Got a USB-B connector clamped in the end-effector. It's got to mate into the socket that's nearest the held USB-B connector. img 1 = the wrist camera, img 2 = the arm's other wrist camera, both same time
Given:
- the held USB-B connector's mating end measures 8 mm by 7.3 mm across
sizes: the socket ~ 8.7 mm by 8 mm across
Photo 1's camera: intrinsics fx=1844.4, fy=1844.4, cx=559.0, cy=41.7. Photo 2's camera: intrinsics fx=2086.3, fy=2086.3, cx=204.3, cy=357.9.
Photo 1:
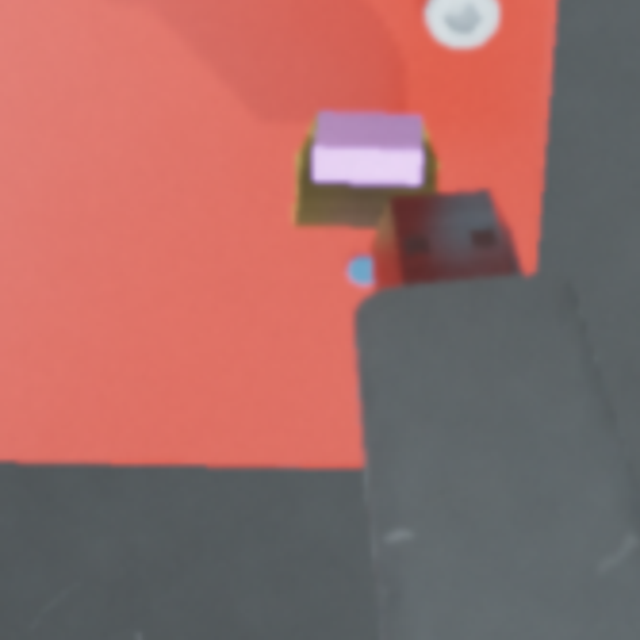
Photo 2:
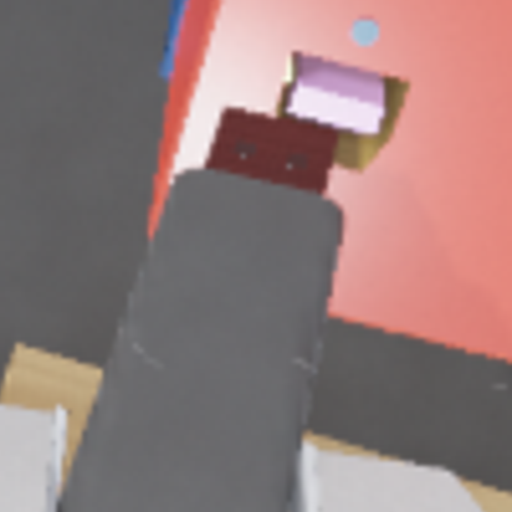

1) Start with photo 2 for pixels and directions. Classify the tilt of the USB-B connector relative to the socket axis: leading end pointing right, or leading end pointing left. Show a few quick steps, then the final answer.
Leading end at (272, 162)
30 mm back along its center line: (204, 411)
If it were straight, that would be at (258, 414)
The difference has a component of 54.8 px left
At about 17.91 px/mm, that's 54.8 / 17.91 = 3.1 mm
Its tail end leans asin(3.1 / 30) = 6° that way, so its leading end points right
Answer: right
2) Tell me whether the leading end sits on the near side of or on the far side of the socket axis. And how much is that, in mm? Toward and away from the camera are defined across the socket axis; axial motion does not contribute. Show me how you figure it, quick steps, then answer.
Photo 2: leading end at (272, 162), socket at (336, 114)
Photo 1: leading end at (442, 247), socket at (367, 172)
Let g be the gap along the axis, d the offset away from photo 2's camera, and s the offset to the right in photo 2
s ≈ -4.4 mm
In photo 2 it looks 3.2 mm out along the axis: 0.45 g + 0.89 d + 0.03 s = 3.2
In photo 1 it looks 3.9 mm out along the axis: 0.49 g - 0.84 d + 0.25 s = 3.9
Solving: g = 8.9 mm, d = -0.8 mm
Answer: near side, 0.8 mm
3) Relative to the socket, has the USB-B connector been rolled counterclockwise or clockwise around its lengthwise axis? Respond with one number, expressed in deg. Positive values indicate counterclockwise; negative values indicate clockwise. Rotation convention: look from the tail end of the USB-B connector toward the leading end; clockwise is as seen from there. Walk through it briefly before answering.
Across its leading end, its midline runs from (214, 149) to (329, 175)
Matched to the socket, that would run from (215, 145) to (328, 180)
So it's rolled about 5° counterclockwise
Answer: 5
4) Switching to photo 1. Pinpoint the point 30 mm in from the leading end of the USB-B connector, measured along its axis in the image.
(517, 610)
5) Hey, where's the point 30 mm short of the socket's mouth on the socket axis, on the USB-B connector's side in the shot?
(346, 492)
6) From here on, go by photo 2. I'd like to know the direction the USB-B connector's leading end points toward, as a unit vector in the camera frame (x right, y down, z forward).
[0.15, -0.54, 0.83]
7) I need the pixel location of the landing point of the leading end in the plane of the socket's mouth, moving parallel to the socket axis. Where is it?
(275, 103)
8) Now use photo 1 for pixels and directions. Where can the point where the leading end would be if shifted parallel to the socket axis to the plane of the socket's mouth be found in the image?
(441, 169)
